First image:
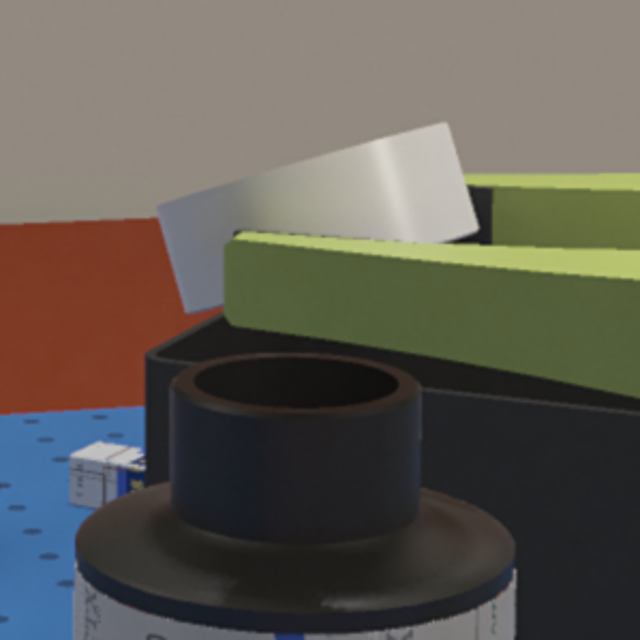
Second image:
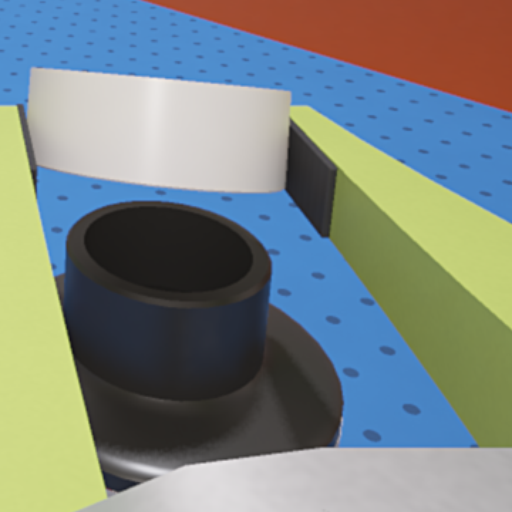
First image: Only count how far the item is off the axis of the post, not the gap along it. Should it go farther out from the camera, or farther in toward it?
Farther out from the camera, 7 mm.

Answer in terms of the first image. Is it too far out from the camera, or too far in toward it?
Too far in toward the camera, 7 mm.

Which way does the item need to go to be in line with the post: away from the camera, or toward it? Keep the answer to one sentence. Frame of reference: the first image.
It needs to go away from the camera.

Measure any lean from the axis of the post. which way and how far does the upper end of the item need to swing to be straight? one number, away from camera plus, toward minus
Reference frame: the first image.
-11°

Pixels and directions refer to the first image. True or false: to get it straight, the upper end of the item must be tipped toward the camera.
True

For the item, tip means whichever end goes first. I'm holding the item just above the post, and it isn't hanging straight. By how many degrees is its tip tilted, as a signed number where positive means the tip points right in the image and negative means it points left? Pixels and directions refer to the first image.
17°

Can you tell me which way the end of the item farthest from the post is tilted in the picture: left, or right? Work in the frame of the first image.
Left

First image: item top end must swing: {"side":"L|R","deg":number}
{"side":"R","deg":17}

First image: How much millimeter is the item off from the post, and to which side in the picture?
5 mm to the right

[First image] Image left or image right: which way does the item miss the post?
Image right

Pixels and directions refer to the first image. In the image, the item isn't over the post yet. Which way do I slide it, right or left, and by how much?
Left, 5 mm
